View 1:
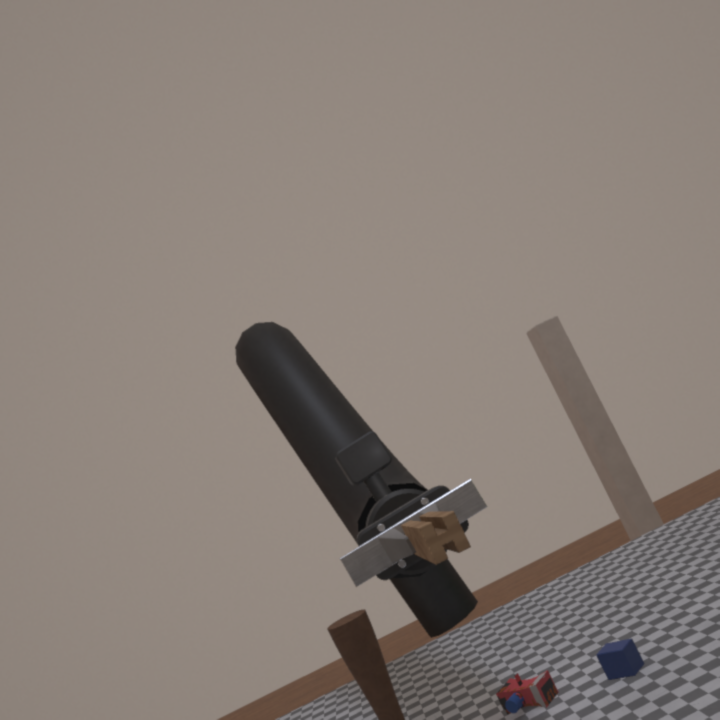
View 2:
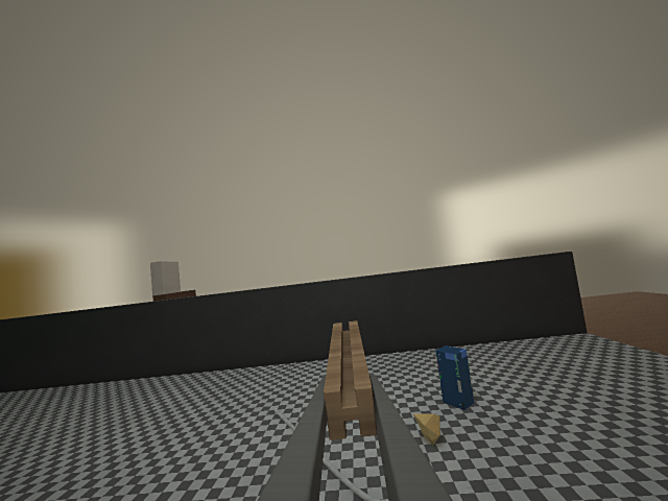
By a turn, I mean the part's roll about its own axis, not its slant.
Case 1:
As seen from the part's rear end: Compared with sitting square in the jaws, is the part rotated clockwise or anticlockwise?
anticlockwise
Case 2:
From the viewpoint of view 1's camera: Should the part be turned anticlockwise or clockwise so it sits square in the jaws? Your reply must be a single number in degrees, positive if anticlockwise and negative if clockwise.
+5.0
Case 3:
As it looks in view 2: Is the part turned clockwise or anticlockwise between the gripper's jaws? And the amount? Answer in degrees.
anticlockwise, 5.0 degrees
